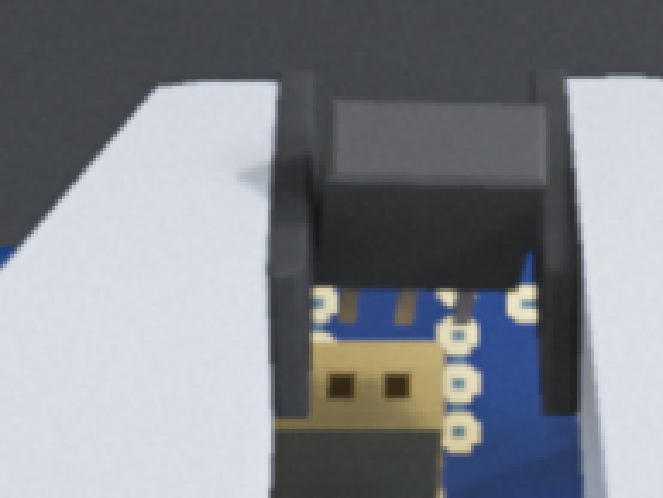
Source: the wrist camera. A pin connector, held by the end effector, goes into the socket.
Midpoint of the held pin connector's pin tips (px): [403, 316]
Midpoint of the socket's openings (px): [340, 385]
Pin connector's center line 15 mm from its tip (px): [428, 184]
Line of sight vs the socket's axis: 26 degrees
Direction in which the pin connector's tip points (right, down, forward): [-0.08, 0.47, 0.88]
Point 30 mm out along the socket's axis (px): [340, 32]
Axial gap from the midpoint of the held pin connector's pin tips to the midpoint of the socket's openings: 3.7 mm
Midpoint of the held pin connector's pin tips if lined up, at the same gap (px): [340, 348]
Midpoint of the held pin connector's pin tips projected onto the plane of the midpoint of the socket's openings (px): [402, 354]
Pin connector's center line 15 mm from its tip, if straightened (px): [409, 147]
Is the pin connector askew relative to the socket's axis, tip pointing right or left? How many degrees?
Left, 3 degrees
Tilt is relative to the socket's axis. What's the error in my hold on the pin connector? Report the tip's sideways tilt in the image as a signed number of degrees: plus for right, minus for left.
-3°
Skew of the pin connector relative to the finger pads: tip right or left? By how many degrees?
Left, 4 degrees
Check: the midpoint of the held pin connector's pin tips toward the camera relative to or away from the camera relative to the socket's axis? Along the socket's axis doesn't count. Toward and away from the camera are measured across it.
Away
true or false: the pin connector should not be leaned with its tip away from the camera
true
